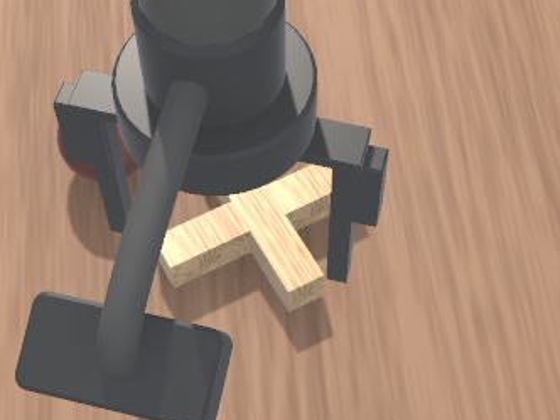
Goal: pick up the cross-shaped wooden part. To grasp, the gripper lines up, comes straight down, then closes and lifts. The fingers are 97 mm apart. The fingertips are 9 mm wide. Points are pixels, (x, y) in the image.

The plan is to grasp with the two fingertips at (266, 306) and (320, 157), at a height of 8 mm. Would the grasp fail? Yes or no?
No
